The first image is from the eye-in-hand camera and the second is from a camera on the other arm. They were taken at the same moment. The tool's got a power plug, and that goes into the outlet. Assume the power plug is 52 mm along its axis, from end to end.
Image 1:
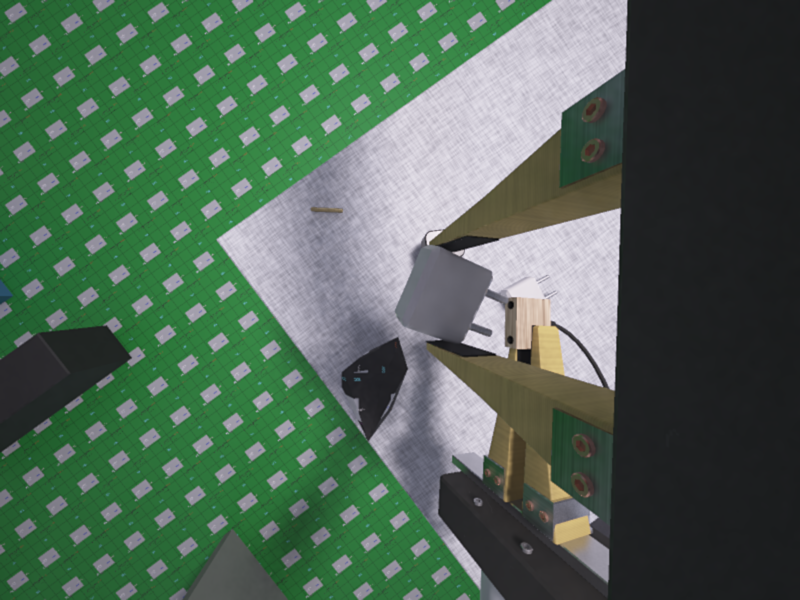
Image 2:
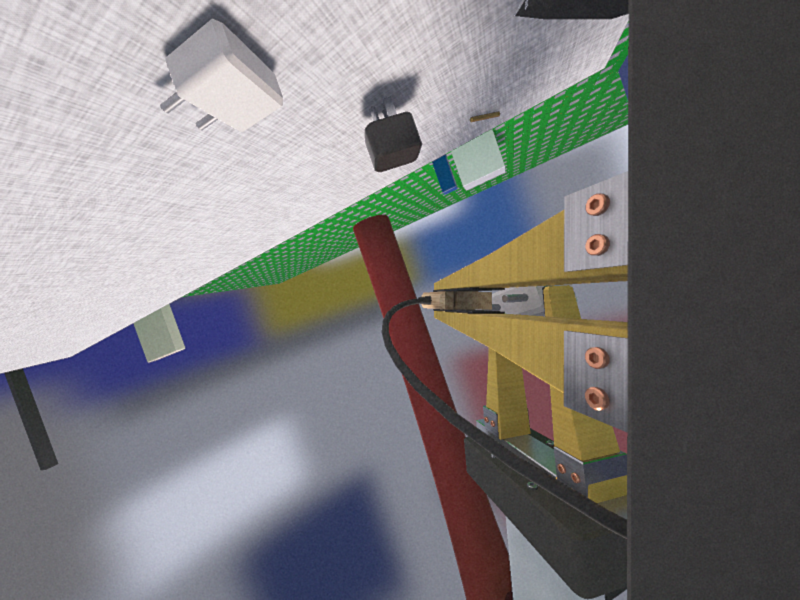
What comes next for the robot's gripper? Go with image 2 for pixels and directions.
Tilt the power plug's back end 3° down in the image and 16° closer to the camera, pivoting on its leading end. Twist it 18° counterclockwise, as seen from its back end. Shift the power plug 1.9 mm up in the image and 2.4 mm closer to the camera. Then guide it straight in.

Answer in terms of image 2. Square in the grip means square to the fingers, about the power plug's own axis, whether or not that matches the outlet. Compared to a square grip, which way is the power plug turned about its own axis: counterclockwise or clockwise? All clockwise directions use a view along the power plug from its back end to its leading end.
clockwise
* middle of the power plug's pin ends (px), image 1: (498, 317)
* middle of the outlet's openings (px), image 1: (510, 322)
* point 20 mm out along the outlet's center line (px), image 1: (480, 321)
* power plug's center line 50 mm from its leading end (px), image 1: (415, 284)
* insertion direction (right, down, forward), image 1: [0.93, 0.06, 0.37]
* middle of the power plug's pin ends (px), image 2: (490, 304)
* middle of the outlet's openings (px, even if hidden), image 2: (476, 300)
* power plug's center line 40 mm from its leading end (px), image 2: (534, 301)
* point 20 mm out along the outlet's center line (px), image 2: (508, 300)
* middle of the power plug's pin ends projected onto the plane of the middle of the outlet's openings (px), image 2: (474, 304)
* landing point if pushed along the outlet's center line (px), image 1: (513, 318)

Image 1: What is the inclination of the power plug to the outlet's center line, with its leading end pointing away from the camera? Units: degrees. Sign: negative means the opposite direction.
-3

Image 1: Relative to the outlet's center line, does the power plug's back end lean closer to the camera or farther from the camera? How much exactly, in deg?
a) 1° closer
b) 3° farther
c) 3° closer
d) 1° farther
b
